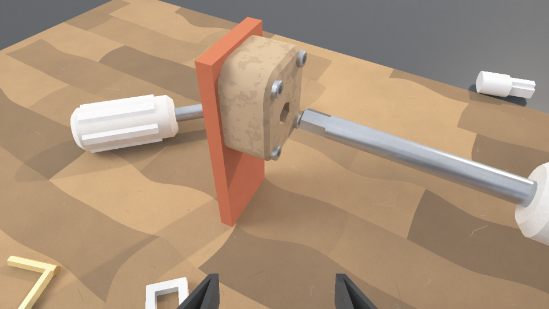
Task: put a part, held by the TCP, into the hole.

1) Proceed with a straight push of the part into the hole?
Yes. It's lined up and straight, so push it straight in.

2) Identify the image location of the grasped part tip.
(303, 117)

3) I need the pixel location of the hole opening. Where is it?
(284, 113)

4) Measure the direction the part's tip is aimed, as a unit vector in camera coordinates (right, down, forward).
[-0.89, -0.34, 0.32]

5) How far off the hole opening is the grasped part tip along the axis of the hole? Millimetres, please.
7.4 mm

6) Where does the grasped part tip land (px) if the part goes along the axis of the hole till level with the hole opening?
(284, 112)

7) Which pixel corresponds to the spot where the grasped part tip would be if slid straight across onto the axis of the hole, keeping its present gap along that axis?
(303, 118)
